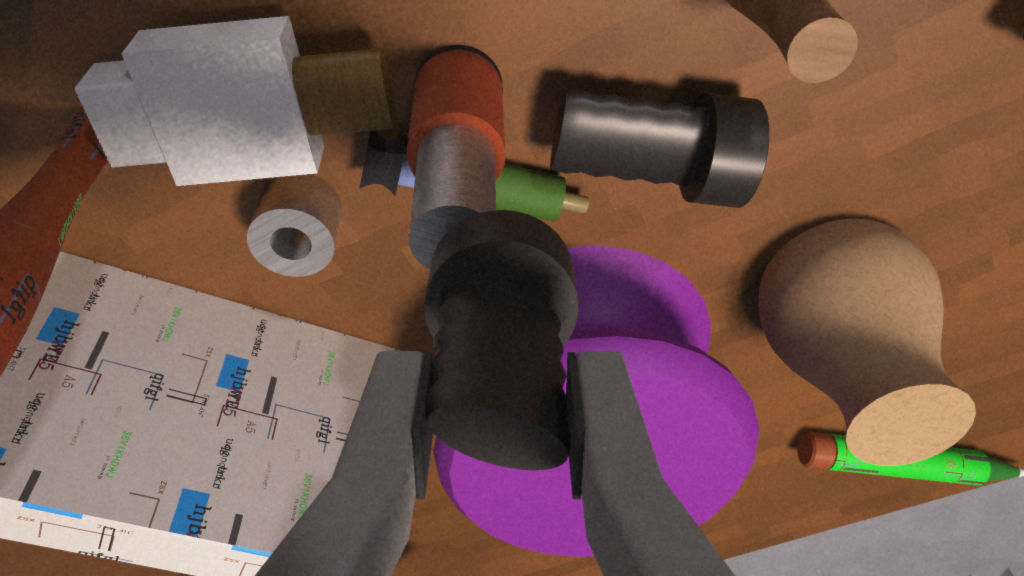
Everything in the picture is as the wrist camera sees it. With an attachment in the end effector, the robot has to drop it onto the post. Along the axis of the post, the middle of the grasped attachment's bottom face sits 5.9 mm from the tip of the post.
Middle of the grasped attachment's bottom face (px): (502, 274)
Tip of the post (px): (453, 241)
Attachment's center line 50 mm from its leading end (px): (498, 425)
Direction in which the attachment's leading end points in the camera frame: [0.00, -0.49, 0.87]
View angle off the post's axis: 37°
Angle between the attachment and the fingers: 0°
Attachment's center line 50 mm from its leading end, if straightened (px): (508, 467)
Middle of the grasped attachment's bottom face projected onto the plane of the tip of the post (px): (501, 257)
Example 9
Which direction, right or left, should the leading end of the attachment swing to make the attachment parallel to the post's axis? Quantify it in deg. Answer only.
Left, 2°
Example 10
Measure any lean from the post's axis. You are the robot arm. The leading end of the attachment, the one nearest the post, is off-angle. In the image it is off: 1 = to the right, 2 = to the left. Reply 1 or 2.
1
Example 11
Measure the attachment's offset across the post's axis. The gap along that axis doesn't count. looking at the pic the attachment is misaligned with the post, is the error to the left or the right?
to the right
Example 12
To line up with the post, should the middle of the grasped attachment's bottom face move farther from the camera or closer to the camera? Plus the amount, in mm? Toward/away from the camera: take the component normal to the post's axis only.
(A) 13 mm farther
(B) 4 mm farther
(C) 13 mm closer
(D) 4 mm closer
D
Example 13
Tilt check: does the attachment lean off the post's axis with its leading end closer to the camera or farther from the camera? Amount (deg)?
Farther, 11°
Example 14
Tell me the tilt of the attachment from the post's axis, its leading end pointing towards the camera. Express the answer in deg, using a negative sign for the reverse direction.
-11
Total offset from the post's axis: 11 mm
